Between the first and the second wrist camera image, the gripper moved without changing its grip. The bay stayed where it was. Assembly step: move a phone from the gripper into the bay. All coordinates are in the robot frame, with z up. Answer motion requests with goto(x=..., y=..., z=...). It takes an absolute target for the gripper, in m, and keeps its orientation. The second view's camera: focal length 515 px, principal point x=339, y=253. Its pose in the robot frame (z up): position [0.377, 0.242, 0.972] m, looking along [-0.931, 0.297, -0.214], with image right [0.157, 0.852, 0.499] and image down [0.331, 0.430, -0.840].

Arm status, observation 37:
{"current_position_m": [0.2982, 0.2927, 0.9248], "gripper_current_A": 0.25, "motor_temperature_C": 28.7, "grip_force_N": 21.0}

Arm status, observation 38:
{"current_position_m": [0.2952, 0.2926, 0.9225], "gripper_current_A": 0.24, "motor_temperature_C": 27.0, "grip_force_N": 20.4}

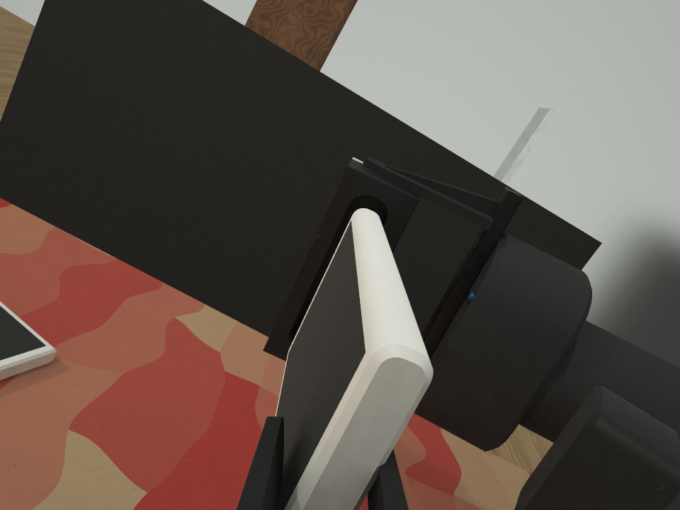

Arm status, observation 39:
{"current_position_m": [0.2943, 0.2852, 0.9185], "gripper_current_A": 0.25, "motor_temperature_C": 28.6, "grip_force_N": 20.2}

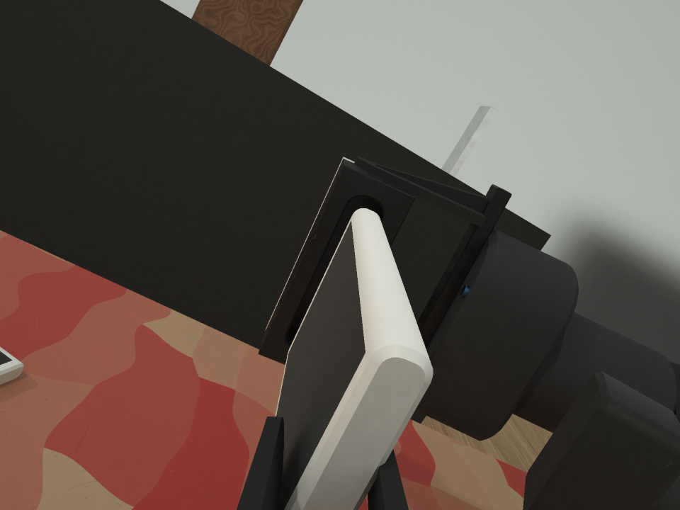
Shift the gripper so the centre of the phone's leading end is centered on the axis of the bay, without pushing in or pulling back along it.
goto(x=0.2944, y=0.2856, z=0.9181)
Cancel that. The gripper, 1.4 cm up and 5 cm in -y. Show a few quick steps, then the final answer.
Now at [0.2943, 0.2852, 0.9185]
Move by [0.0000, -0.0500, 0.0140]
x: 0.2943 + 0.0000 = 0.2943
y: 0.2852 - 0.0500 = 0.2352
z: 0.9185 + 0.0140 = 0.9325
Answer: goto(x=0.2943, y=0.2352, z=0.9325)
